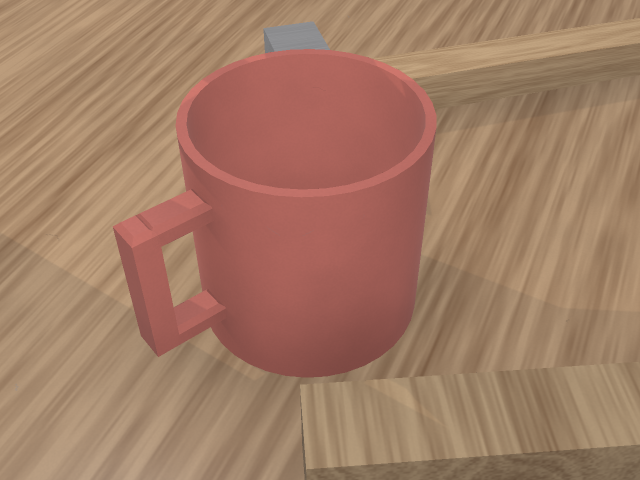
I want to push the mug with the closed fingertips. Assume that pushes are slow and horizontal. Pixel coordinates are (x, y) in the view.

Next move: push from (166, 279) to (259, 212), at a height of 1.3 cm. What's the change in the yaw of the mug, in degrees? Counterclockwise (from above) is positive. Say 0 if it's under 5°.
-32
